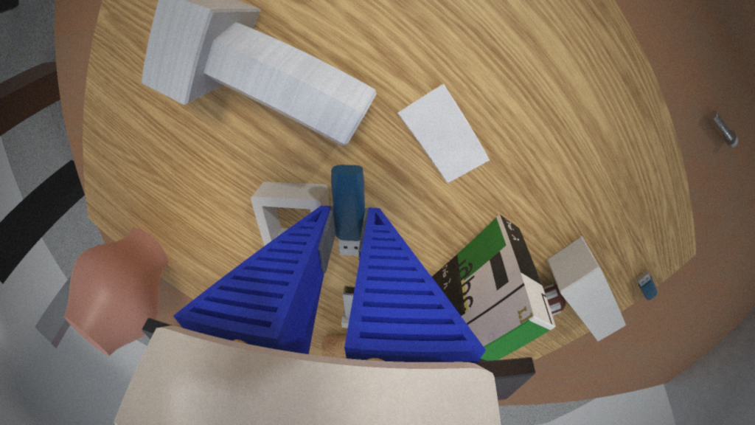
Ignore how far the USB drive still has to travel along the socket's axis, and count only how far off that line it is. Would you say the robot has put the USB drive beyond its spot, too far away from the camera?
No
